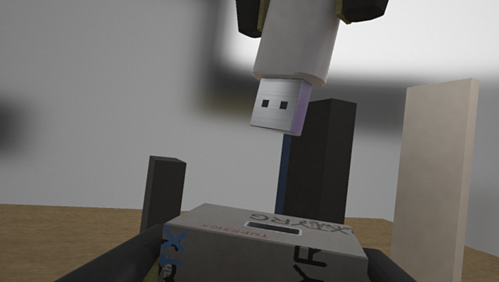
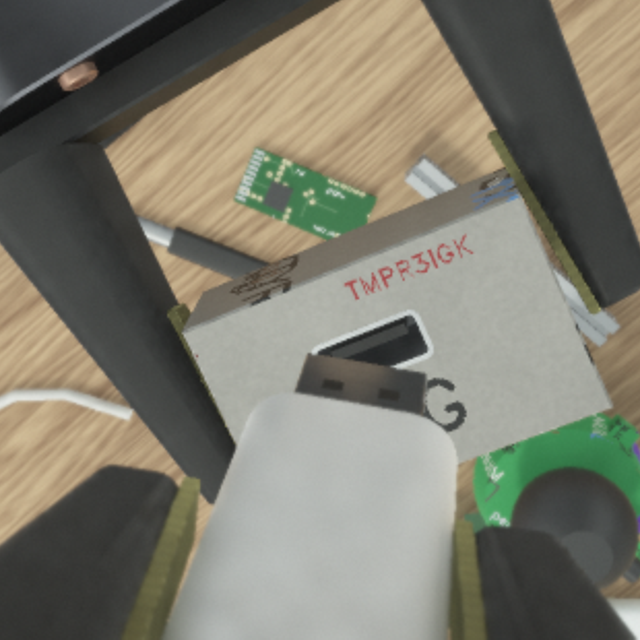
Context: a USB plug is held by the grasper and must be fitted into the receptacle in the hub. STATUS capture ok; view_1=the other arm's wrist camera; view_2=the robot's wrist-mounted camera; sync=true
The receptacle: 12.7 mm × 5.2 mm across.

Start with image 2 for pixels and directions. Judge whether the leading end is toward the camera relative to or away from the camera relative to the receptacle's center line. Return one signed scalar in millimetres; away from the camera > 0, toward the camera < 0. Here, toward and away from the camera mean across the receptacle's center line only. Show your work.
Image 2: leading end at [364, 382], receptacle at [372, 351]
Image 1: leading end at [274, 130], receptacle at [273, 228]
Let g be the gap along the axis, d the offset away from image 2's camera, and s the offset to the right in image 2
s ≈ -0.6 mm
In image 2 it looks 3.0 mm out along the axis: 0.35 g + 0.94 d + 0.01 s = 3.0
In image 1 it looks 21.4 mm out along the axis: 0.97 g + 0.21 d + 0.13 s = 21.4
Solving: g = 23.3 mm, d = -5.5 mm
Answer: -5.5
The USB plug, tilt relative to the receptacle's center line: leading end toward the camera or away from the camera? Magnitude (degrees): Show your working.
If it were straight, the USB plug would be seen about 22° from end-on
It's seen about 29° from end-on
Its tail end leans 29 - 22 = 7° away from the camera, so its leading end points toward the camera
Answer: toward, 7 deg
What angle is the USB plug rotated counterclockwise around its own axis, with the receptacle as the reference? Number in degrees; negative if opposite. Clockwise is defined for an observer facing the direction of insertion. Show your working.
Across its leading end, its midline runs from [304, 371] to [425, 392]
Matched to the receptacle, that would run from [309, 400] to [420, 363]
So it's rolled about 31° clockwise
Answer: -31
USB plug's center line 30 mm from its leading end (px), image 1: [304, 8]
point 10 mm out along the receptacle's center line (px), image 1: [278, 187]
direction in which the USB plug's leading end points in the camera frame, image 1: [-0.24, 0.97, -0.07]
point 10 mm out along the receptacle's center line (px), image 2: [370, 384]
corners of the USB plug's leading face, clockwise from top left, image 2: [306, 351], [428, 372], [422, 413], [302, 391]
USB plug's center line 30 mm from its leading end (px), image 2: [321, 576]
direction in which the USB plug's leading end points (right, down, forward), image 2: [0.20, -0.27, 0.94]
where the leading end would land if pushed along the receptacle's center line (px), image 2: [369, 306]
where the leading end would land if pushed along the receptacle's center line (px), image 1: [262, 232]
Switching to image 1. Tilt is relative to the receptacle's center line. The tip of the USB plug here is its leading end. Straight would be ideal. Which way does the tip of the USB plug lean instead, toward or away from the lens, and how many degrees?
Toward the lens, 3°
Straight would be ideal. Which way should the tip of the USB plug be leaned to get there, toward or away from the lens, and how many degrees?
Away from the lens, 3°
